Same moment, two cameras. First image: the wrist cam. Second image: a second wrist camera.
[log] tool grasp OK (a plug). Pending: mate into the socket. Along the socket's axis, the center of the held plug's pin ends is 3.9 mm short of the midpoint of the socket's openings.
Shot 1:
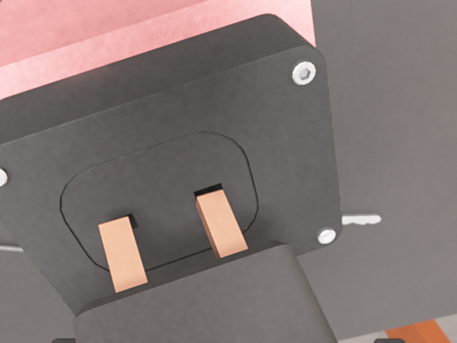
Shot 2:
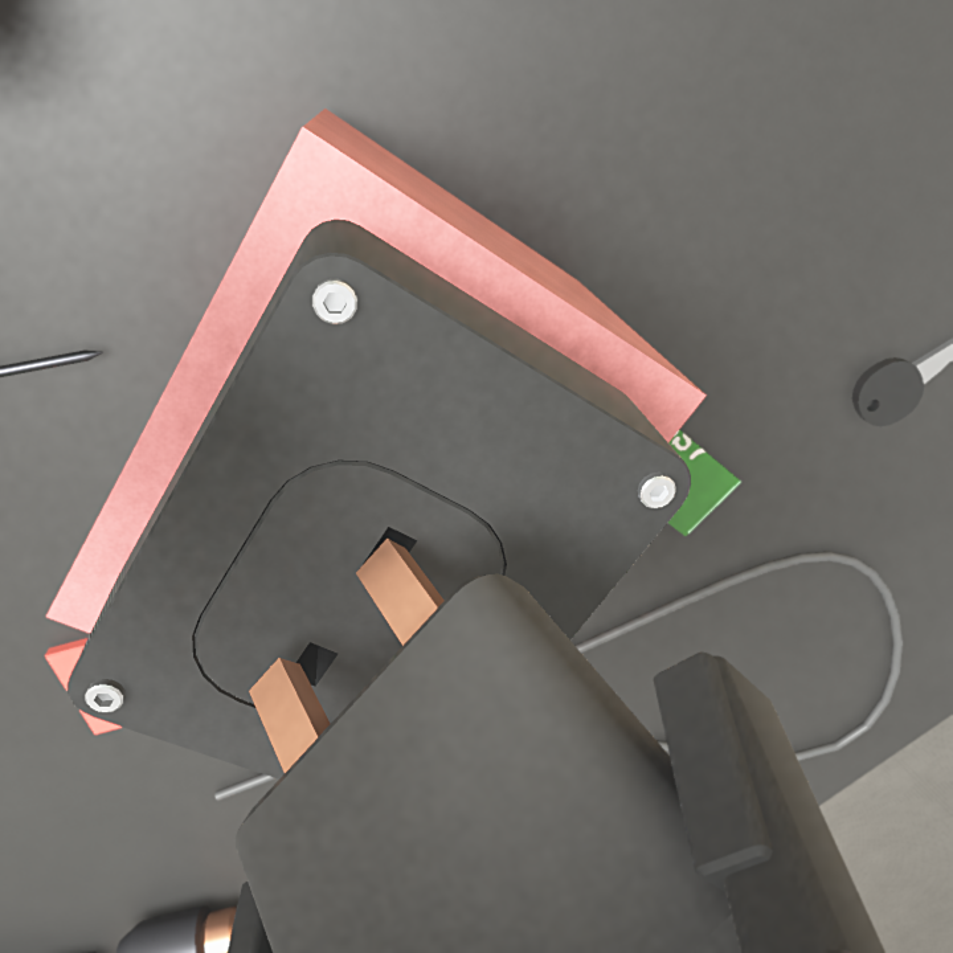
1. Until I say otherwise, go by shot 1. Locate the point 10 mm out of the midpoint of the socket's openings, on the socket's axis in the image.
x=170, y=238
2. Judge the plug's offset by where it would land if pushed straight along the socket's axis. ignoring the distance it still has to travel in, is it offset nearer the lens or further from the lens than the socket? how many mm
nearer the lens, 3.6 mm
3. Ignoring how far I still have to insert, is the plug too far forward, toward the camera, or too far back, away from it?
It's too far forward.
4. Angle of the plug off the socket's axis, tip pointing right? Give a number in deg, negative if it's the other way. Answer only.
-8
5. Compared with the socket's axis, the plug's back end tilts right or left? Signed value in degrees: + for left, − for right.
-8
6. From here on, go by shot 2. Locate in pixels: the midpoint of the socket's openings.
x=350, y=610
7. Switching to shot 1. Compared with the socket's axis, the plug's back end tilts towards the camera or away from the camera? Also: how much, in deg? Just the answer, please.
Away, 24°
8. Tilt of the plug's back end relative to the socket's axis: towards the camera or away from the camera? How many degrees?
Away, 24°
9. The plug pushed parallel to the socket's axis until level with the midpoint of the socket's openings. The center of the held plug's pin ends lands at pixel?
x=160, y=198
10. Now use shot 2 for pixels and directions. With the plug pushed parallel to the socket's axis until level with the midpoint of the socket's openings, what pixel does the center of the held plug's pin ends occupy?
x=327, y=600
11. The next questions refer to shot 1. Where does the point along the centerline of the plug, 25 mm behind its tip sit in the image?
x=199, y=316
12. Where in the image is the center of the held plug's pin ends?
x=162, y=208
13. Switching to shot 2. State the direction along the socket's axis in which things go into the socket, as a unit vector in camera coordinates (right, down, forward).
[-0.14, -0.45, 0.88]
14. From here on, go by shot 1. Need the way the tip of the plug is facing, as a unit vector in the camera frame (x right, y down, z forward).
[-0.36, -0.81, 0.46]
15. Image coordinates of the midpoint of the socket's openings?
x=165, y=209
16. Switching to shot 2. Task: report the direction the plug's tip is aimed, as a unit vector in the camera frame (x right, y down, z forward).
[-0.51, -0.55, 0.66]
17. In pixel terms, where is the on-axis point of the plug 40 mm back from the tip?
x=476, y=879
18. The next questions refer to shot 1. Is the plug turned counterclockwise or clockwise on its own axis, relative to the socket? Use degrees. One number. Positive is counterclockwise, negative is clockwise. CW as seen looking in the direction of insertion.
-13
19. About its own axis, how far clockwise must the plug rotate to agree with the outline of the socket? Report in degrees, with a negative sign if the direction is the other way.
-13
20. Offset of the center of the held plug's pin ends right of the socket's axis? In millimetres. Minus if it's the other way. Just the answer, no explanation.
-0.7
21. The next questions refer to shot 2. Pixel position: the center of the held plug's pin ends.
x=326, y=617
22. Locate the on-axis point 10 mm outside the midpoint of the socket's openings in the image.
x=349, y=656
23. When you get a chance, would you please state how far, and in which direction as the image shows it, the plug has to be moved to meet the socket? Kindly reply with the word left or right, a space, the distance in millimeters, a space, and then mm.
right 3.3 mm
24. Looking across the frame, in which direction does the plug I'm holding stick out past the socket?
To the left.
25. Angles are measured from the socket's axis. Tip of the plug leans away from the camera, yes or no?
No
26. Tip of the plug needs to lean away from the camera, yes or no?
Yes
